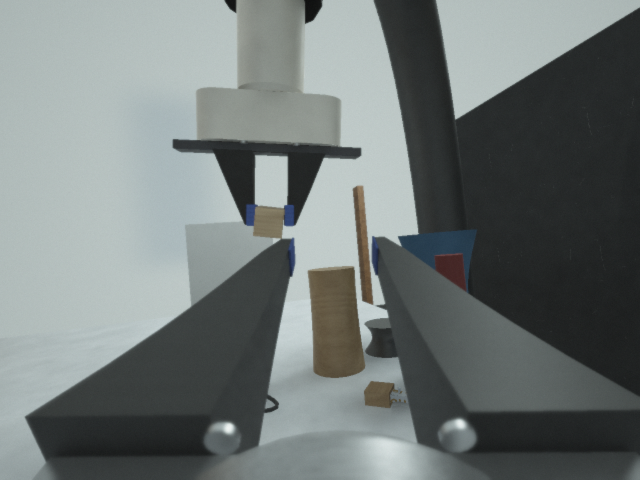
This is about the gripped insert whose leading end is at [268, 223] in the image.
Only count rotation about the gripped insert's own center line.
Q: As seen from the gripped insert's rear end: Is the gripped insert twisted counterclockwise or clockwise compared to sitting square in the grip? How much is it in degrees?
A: Counterclockwise, 5°
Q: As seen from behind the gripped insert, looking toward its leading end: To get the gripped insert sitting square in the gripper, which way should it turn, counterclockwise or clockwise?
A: Clockwise
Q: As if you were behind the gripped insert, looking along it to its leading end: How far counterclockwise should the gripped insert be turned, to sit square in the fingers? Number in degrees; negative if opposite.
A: -5
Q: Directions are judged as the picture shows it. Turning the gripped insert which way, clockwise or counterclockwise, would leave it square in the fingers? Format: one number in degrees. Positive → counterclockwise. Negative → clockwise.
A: 5
